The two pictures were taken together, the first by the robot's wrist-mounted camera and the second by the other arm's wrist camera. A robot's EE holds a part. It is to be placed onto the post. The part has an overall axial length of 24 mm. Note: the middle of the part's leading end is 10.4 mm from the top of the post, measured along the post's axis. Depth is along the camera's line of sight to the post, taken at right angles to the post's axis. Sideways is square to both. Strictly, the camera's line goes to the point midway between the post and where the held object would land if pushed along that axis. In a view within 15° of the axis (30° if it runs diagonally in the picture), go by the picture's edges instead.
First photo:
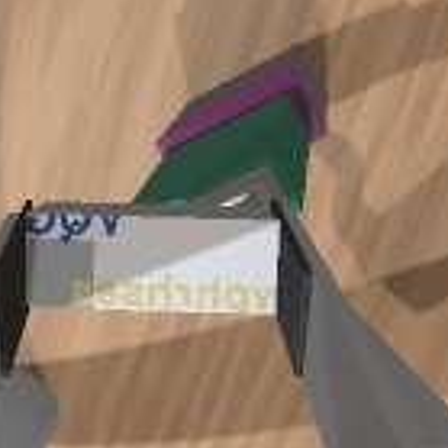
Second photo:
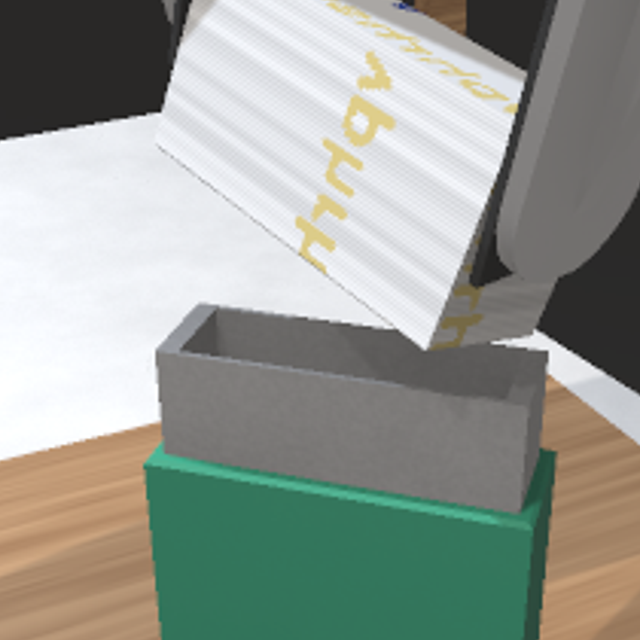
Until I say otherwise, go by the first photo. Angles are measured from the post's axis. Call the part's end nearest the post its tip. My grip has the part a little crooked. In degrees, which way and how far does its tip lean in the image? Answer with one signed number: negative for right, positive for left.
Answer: 4°
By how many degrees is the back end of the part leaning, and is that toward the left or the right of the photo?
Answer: 4°, toward the right.
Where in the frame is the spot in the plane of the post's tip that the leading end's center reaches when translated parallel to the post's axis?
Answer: (163, 226)
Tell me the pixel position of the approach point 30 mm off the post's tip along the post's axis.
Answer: (167, 304)
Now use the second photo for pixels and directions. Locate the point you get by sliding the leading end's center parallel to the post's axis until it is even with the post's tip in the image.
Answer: (334, 319)
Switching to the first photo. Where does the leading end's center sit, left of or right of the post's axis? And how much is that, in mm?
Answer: Left, 8 mm
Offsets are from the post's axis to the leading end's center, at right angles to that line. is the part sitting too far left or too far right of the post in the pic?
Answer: too far left
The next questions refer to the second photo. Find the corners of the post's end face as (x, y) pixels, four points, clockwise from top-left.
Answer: (198, 302), (549, 351), (528, 406), (154, 350)
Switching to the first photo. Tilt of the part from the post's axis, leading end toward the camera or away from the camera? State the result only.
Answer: Away
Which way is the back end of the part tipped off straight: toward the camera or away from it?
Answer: The back end is tipped toward the camera.
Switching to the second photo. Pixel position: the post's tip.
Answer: (352, 351)
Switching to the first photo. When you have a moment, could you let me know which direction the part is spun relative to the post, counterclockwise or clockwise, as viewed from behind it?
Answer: Clockwise
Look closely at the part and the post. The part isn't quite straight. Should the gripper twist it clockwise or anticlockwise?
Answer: anticlockwise
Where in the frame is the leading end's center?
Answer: (153, 244)
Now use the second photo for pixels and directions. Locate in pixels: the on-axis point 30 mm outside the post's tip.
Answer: (352, 87)
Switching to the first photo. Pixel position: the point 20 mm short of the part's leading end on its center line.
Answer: (151, 260)
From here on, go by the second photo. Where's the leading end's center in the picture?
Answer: (334, 237)
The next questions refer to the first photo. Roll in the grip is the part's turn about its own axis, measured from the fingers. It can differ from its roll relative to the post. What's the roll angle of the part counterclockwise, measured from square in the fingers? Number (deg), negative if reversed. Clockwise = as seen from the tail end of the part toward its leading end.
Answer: -2
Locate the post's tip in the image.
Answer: (194, 244)
